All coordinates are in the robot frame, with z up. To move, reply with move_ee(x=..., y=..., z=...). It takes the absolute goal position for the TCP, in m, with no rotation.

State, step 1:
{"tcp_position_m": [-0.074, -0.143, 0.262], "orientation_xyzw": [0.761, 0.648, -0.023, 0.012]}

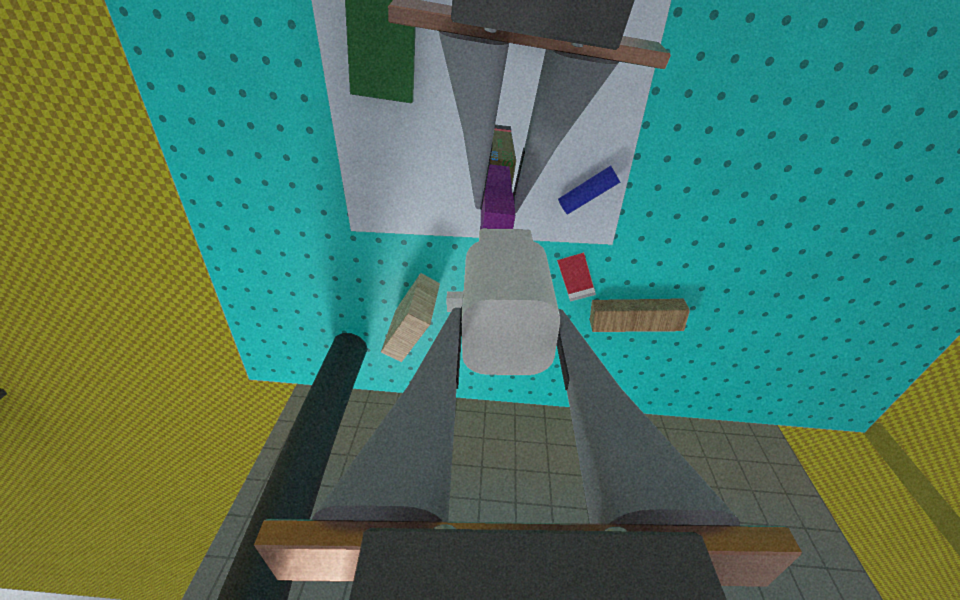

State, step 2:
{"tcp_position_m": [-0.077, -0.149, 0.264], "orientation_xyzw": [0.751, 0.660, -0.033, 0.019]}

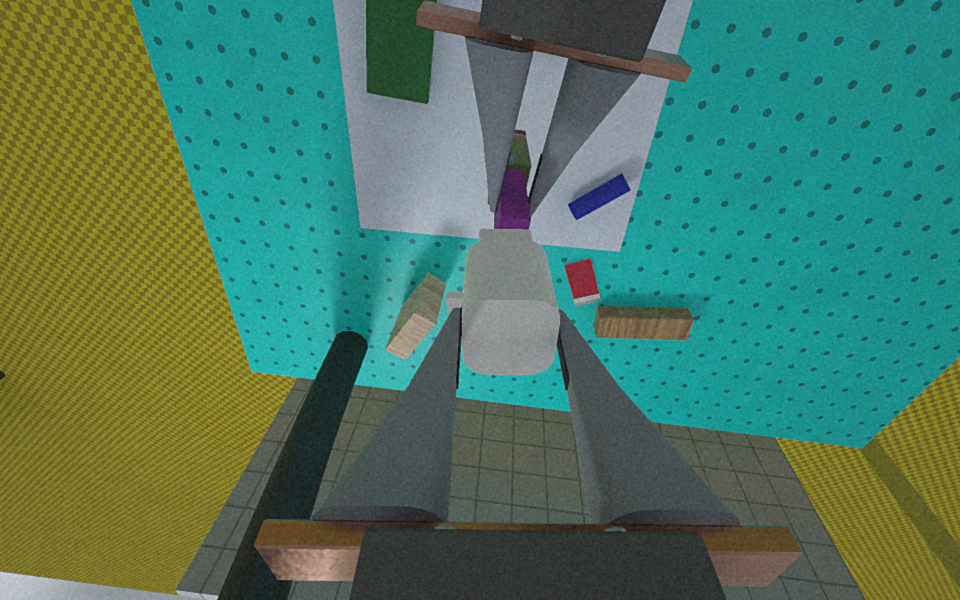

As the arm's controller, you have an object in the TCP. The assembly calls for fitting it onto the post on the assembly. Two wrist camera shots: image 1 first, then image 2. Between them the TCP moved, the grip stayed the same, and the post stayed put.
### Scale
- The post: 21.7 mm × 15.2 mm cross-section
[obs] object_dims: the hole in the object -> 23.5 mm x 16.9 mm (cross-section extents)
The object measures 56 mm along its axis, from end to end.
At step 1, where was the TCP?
[-0.074, -0.143, 0.262]
